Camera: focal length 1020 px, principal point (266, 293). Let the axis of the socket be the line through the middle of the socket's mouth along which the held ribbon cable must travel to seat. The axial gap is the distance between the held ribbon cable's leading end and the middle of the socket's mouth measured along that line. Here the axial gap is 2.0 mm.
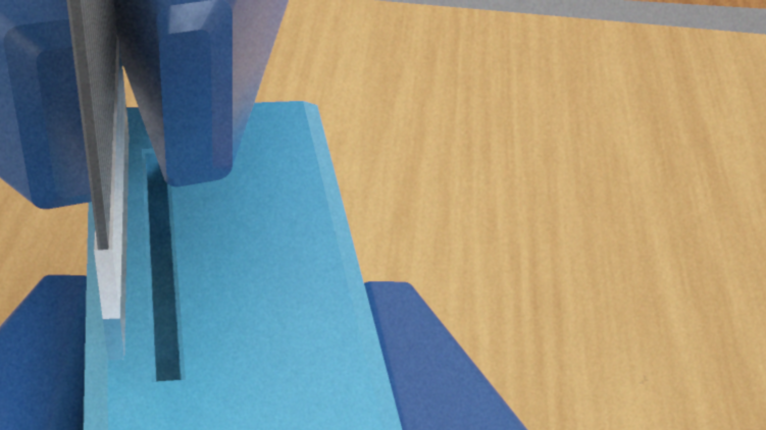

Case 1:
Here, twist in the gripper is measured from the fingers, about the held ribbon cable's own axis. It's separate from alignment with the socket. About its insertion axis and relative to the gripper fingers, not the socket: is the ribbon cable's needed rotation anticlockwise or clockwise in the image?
anticlockwise
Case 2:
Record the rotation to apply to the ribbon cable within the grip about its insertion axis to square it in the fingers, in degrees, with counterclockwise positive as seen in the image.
+12.4°
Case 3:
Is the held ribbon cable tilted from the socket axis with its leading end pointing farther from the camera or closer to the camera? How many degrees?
0.0°
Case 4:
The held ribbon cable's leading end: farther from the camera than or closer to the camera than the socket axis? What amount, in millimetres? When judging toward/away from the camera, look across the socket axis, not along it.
0 mm
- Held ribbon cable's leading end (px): (119, 234)
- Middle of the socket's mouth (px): (161, 250)
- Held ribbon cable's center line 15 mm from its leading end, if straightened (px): (104, 64)
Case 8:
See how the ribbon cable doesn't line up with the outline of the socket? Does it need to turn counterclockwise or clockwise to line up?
counterclockwise
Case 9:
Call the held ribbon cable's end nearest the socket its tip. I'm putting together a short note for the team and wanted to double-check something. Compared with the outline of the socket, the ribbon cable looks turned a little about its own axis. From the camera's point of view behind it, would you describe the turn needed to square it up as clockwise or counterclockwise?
Counterclockwise
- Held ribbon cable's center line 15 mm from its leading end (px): (102, 64)
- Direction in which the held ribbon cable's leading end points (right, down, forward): [-0.02, 0.72, 0.70]
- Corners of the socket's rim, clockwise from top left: (145, 150), (165, 149), (181, 377), (155, 378)
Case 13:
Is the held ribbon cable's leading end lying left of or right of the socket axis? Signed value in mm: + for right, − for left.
-3
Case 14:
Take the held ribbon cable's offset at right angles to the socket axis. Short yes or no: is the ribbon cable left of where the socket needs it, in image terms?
Yes
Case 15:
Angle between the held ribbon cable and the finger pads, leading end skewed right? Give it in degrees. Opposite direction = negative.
0.0
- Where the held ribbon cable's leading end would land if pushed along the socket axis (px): (121, 254)
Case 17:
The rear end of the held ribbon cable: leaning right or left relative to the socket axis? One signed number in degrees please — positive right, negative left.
-0.4
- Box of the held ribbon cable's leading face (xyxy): [108, 135, 128, 360]
